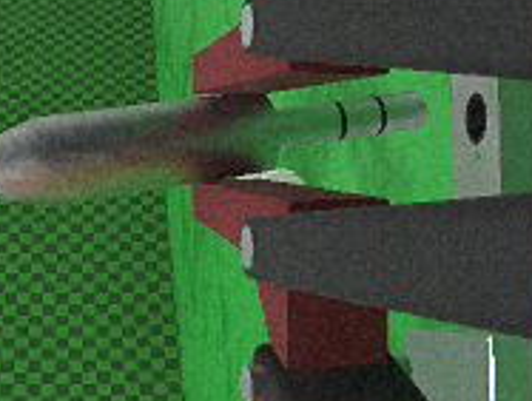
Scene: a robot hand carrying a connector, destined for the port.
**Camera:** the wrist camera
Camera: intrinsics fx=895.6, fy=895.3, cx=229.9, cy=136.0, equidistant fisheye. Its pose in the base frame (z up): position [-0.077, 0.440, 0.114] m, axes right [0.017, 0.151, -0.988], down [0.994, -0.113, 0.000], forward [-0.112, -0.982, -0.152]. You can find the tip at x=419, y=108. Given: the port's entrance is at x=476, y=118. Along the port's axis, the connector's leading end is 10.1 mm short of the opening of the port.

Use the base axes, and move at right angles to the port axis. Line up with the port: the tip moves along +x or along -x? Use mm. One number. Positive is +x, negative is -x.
1.7

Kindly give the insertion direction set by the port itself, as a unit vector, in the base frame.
[0.00, 0.00, -1.00]

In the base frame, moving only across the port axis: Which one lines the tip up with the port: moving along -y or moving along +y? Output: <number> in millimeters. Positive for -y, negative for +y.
-0.5

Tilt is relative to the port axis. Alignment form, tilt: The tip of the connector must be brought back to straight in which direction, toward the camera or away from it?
The tip must be brought back 16° toward the camera.

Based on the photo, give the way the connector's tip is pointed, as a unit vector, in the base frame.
[-0.16, -0.25, -0.95]

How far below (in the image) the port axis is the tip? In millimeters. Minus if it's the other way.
-1.6

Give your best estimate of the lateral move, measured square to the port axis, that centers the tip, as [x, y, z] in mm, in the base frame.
[1.7, 0.5, 0.0]
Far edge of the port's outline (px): x=467, y=118
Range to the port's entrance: 15.4 cm
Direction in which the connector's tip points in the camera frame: [0.90, -0.13, 0.41]
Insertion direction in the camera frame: [0.99, 0.00, 0.15]
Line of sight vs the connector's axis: 54°
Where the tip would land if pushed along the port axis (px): x=474, y=109
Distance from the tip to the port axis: 1.7 mm
